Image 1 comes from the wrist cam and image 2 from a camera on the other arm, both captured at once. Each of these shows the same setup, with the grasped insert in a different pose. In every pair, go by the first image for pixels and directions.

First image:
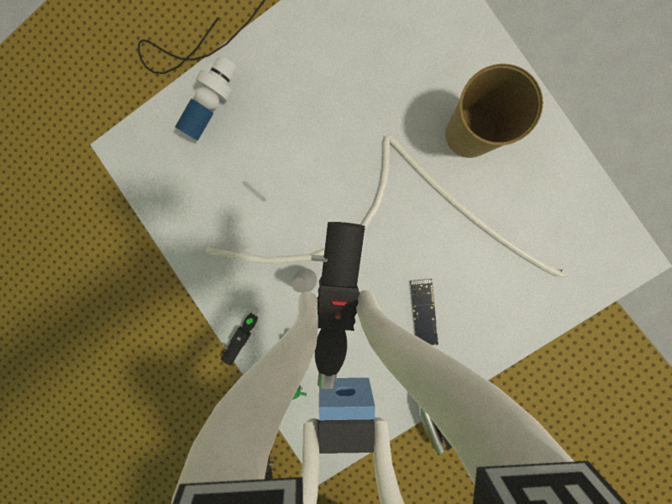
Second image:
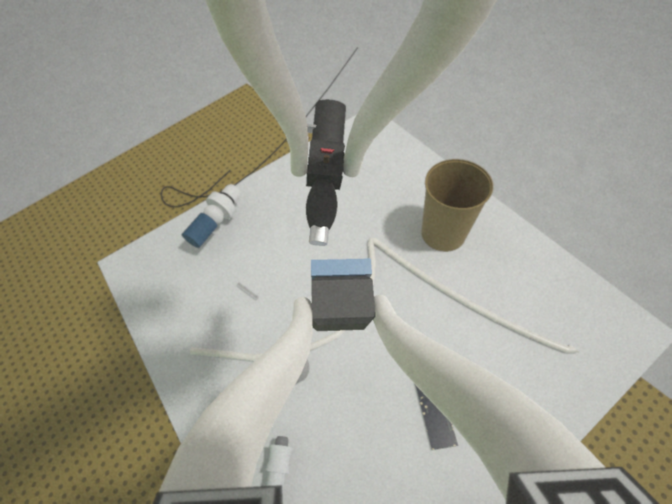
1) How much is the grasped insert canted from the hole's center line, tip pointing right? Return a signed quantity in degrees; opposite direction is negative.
-6

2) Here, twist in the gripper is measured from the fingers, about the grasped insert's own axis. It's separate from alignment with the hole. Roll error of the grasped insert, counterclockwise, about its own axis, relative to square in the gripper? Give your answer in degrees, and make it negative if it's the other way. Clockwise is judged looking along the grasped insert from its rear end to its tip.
0

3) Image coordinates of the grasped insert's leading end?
(326, 385)

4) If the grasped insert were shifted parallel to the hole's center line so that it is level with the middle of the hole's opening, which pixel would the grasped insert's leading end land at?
(326, 401)

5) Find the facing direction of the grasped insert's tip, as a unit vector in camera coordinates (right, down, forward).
[-0.11, 0.97, 0.23]

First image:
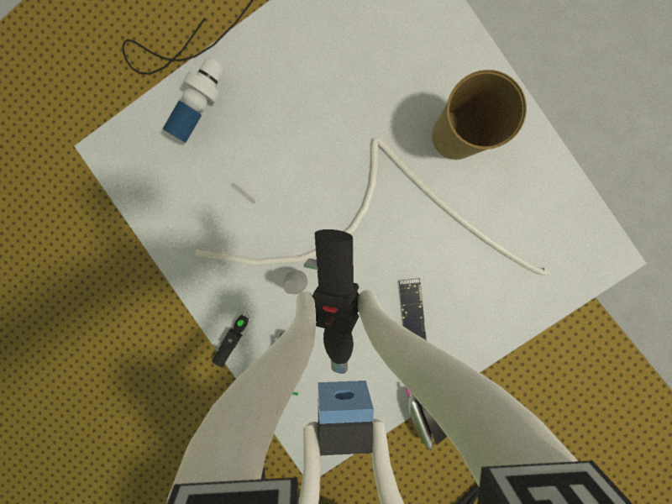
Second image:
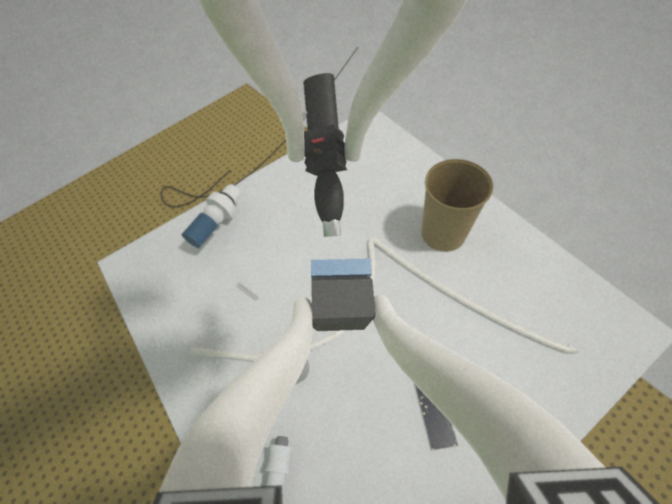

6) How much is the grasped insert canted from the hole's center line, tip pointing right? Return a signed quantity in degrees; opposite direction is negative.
2

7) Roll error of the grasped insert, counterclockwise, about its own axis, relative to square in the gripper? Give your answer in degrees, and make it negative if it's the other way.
-26

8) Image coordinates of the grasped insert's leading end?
(339, 368)

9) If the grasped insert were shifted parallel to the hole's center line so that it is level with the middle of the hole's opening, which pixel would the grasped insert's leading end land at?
(339, 395)

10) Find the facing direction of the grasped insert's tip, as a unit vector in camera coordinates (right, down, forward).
[0.04, 0.85, 0.52]

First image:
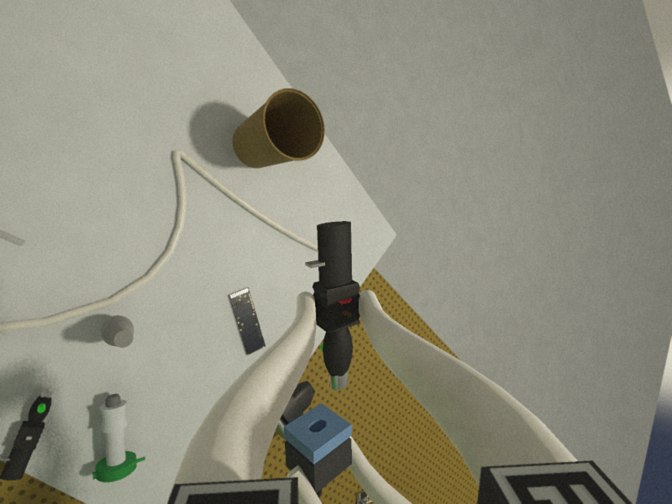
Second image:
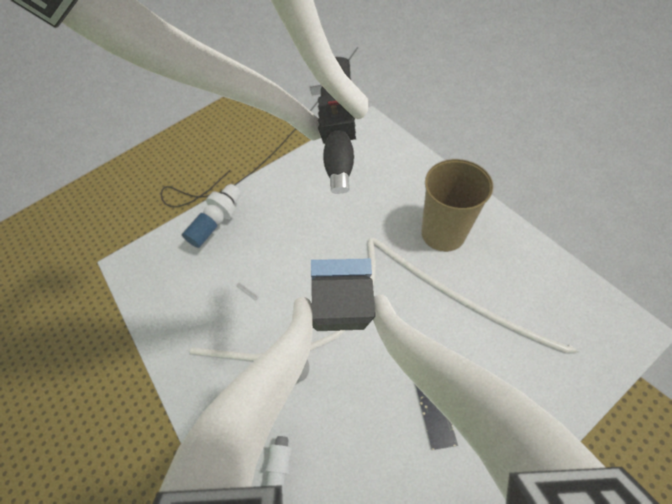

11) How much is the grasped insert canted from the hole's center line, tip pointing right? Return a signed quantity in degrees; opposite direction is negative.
1

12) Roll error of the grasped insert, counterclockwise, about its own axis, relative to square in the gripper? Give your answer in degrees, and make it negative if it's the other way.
27

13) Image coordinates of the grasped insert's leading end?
(339, 385)

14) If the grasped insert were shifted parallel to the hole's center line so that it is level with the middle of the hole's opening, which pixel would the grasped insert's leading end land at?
(339, 440)

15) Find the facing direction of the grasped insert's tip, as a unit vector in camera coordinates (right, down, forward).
[0.03, 0.97, 0.23]
